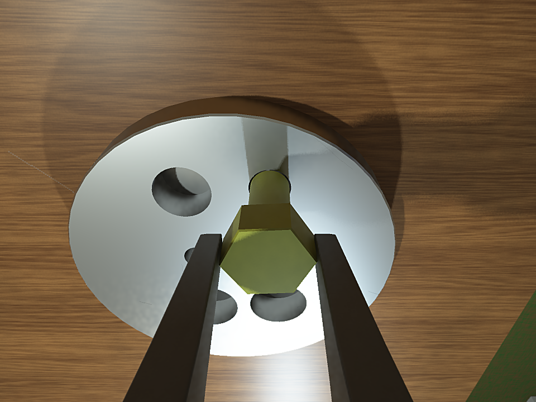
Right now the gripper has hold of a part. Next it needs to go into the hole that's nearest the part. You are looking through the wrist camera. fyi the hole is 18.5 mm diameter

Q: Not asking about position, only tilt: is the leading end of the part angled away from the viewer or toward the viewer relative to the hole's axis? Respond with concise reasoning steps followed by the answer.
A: Leading end at (269, 187)
30 mm back along its center line: (268, 230)
If it were straight, that would be at (270, 232)
The difference has a component of 2.7 px toward the viewer
At about 2.12 px/mm, that's 2.7 / 2.12 = 1.3 mm
Its tail end leans asin(1.3 / 30) = 2° that way, so its leading end points away from the viewer
Answer: Away
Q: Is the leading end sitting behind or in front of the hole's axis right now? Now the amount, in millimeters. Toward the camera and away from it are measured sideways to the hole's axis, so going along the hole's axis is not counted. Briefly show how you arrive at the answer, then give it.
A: Leading end at (269, 187), hole at (269, 188)
Gap along the axis ≈ 0.5 mm
Pushed straight in, it lands at (269, 187)
Its miss has a component of 1.1 px toward the viewer
Scale that way ≈ 1.94 px/mm
Offset = 1.1 / 1.94 = 0.6 mm
Answer: In front, 0.6 mm
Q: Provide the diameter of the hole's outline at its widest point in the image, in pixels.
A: 43 px
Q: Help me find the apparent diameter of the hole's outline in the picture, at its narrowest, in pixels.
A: 36 px
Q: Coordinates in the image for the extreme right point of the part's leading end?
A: (289, 187)
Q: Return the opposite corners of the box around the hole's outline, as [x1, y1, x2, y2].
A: [248, 169, 291, 205]
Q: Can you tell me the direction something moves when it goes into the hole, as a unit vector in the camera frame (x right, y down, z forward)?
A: [0.00, -0.58, 0.82]
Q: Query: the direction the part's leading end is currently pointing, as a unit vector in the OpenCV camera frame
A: [0.02, -0.54, 0.84]
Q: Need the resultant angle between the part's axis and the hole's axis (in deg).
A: 3 degrees
